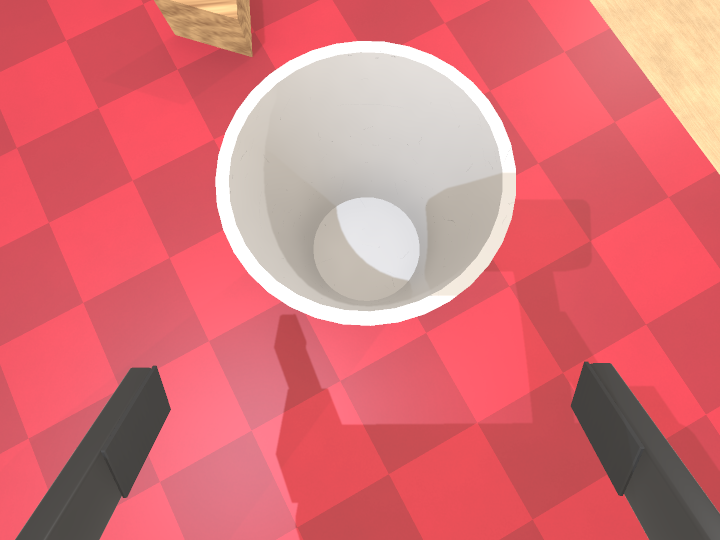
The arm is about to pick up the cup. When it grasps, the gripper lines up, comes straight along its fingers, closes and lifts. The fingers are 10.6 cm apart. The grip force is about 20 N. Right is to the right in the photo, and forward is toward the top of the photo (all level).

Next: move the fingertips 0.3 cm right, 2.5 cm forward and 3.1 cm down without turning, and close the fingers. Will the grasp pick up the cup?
No.

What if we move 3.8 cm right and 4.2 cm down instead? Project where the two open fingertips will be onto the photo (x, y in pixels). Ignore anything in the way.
[325, 377] and [629, 374]

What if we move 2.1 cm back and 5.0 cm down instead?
[222, 435] and [516, 432]

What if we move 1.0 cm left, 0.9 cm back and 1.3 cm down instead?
[149, 415] and [523, 412]
